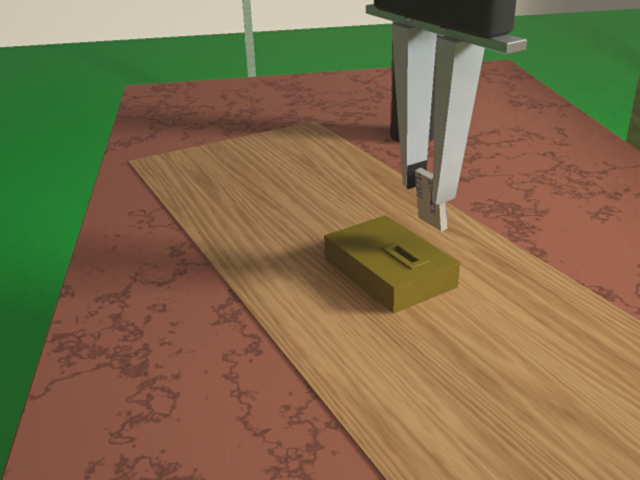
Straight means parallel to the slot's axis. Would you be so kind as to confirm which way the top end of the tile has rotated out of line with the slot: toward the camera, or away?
Toward
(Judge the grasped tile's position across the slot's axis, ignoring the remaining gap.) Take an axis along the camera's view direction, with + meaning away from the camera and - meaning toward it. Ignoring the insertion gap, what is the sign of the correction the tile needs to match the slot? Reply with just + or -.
-
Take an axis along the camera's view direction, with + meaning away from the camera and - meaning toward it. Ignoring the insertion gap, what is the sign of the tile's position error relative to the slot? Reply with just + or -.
+
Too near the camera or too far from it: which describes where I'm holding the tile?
Too far from it.
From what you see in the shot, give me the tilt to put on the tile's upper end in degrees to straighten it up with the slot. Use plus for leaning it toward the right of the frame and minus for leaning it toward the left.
6.1°
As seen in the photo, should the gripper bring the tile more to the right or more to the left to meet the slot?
It should bring it more to the left.
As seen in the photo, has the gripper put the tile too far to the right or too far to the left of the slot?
It has put it too far to the right.
